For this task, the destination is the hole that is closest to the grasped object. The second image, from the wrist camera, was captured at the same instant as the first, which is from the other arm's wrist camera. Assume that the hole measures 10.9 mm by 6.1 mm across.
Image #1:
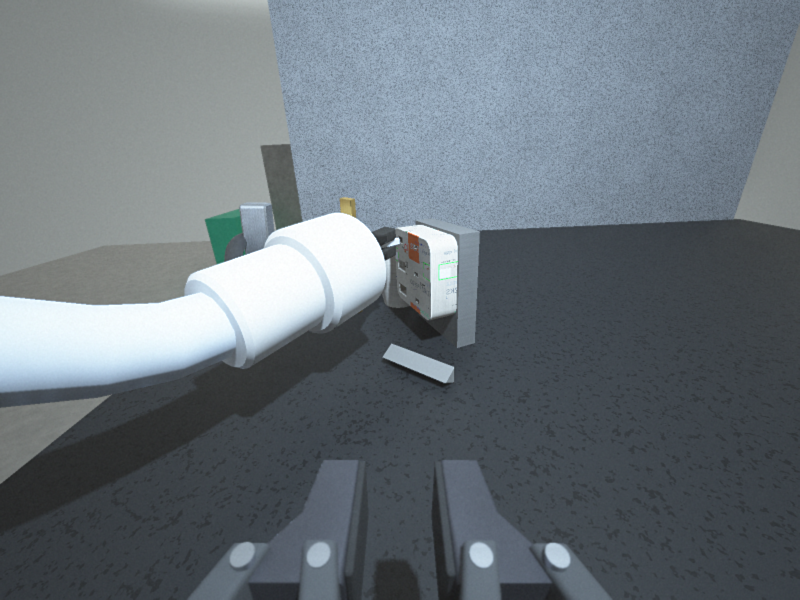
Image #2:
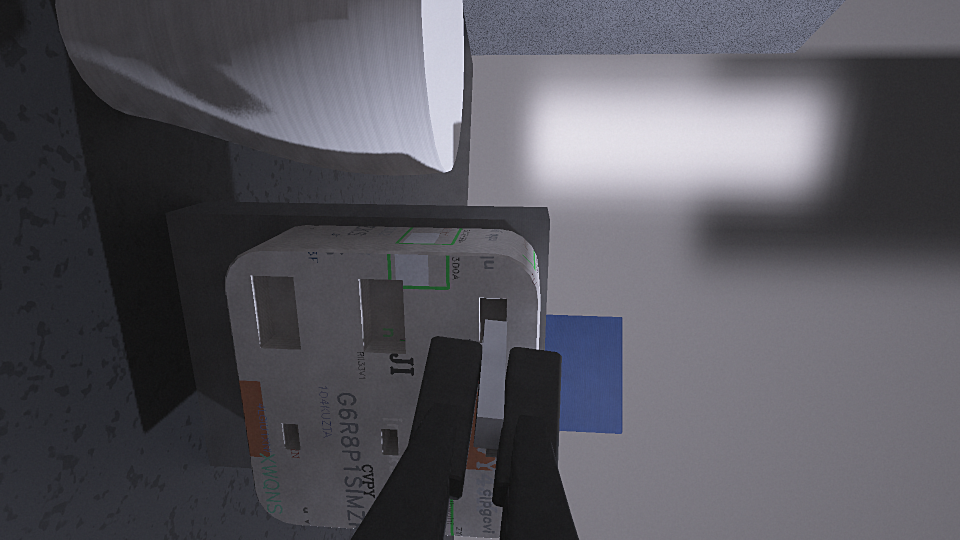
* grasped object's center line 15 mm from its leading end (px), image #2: (490, 390)
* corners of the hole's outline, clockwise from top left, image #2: (479, 298), (506, 299), (505, 343), (479, 342)
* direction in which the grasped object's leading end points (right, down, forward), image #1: [0.71, -0.29, 0.64]
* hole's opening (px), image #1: (400, 239)
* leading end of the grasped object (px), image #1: (395, 240)
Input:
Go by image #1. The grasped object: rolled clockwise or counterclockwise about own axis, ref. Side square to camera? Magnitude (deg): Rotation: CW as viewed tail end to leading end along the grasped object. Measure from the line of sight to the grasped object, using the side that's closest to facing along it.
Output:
Unclear from this view: somewhere between 34° clockwise and 12° counterclockwise. I'd look again from closer, or from another side.
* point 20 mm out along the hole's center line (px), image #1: (381, 242)
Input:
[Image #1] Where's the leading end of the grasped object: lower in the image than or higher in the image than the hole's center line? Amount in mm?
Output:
0.3 mm higher
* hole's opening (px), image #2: (492, 321)
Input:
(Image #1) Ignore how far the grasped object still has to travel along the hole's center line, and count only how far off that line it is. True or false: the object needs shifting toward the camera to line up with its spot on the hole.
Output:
False
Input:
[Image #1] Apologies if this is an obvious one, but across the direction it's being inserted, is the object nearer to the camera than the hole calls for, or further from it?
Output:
nearer
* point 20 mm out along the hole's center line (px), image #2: (486, 360)
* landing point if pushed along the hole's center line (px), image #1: (400, 239)
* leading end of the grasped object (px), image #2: (494, 336)
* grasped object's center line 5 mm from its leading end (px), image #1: (392, 241)
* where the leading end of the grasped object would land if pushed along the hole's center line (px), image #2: (495, 326)
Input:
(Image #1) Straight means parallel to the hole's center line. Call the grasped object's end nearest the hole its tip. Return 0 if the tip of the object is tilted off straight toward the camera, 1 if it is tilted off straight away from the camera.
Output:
1
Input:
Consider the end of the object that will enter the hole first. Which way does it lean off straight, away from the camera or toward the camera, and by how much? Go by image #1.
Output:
Away from the camera, 21°
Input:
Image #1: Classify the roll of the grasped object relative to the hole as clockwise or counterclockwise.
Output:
clockwise
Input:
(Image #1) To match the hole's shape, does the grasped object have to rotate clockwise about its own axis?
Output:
no
